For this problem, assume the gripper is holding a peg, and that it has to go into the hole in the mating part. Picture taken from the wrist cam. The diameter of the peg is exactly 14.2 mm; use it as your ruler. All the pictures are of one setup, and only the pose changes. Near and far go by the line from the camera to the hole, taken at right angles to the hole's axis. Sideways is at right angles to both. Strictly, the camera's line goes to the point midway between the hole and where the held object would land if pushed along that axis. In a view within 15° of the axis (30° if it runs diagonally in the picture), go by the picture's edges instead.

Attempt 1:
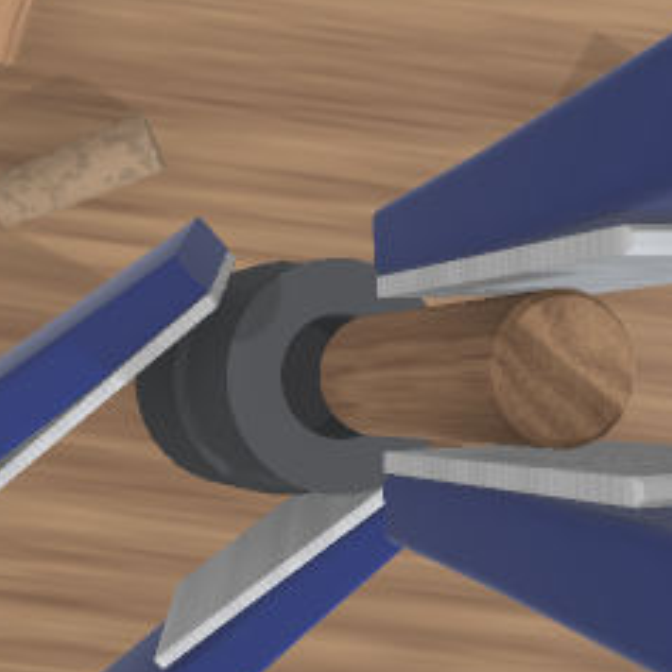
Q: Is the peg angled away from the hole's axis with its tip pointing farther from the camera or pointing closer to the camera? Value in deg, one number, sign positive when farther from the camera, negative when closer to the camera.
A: 0
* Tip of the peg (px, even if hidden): x=374, y=375
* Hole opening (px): x=341, y=376
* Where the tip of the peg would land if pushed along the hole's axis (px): x=341, y=376
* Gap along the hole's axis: 11.1 mm

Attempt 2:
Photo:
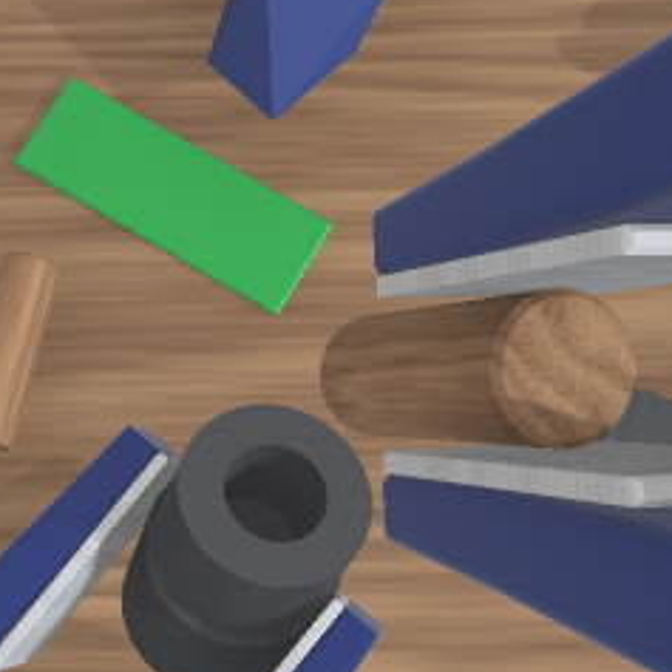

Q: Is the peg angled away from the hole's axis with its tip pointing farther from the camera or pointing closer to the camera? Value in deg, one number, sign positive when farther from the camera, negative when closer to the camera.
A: +23
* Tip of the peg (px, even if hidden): x=374, y=375
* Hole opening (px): x=276, y=492
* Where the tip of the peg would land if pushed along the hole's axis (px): x=279, y=533
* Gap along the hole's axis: 47.0 mm

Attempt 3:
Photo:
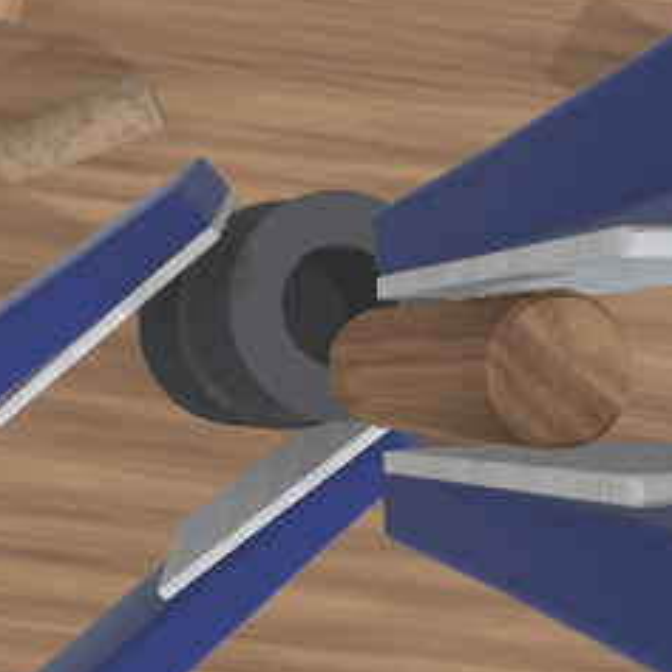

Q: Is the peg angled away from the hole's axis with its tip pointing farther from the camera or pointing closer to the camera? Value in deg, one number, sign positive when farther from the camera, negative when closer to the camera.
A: +2
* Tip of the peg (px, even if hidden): x=383, y=367
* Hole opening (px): x=340, y=305
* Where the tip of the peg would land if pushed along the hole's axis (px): x=341, y=369
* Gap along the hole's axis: 14.1 mm

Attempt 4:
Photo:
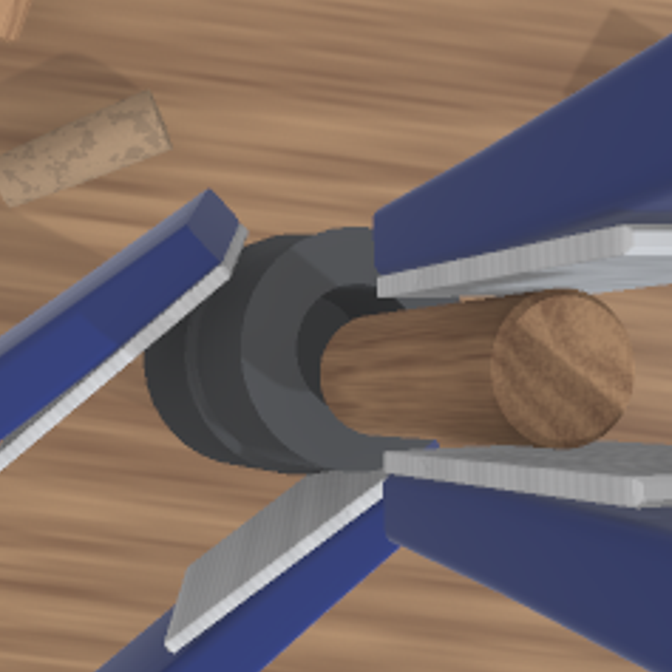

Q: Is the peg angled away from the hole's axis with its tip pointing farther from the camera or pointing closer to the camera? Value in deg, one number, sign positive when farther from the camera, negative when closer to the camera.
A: 0
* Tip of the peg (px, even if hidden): x=374, y=375
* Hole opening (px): x=358, y=349
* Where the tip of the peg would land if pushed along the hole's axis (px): x=359, y=375
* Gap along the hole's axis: 4.9 mm

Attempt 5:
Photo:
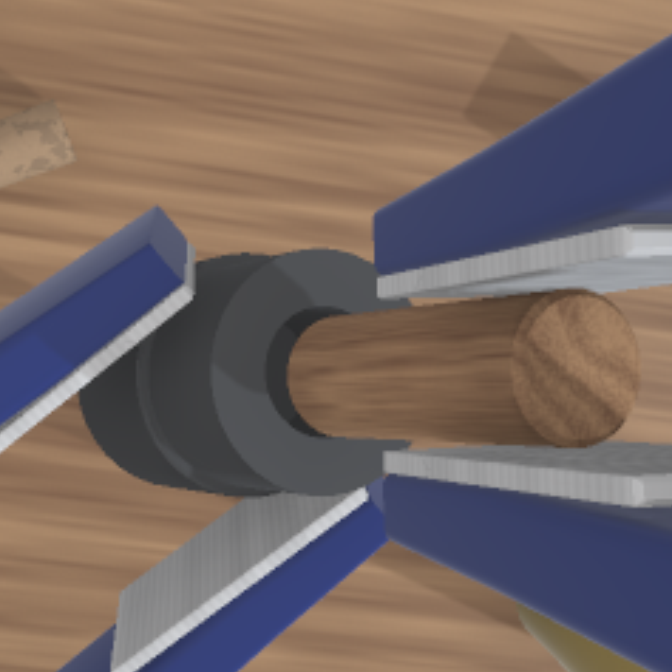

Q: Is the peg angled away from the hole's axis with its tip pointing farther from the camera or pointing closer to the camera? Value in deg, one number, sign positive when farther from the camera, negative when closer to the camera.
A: 0
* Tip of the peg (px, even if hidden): x=338, y=376
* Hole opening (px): x=324, y=371
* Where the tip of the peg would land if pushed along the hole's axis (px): x=320, y=377
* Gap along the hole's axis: 4.6 mm

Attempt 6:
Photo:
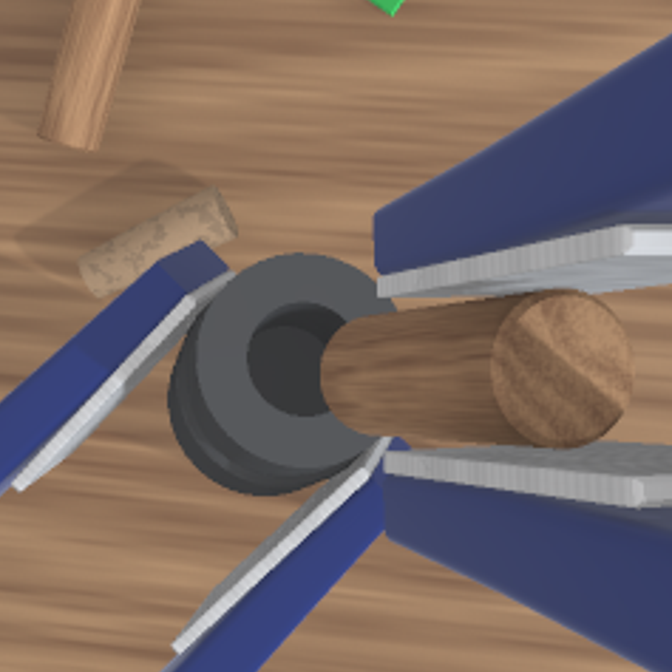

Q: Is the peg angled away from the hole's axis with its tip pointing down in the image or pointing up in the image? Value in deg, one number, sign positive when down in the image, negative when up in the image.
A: -7
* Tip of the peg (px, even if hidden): x=374, y=375
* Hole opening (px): x=304, y=359
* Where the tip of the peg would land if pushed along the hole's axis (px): x=335, y=401

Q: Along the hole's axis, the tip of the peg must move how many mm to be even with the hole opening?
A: Hard to tell from nearly end-on: roughly 10 to 30 mm. A look from the side would settle it.
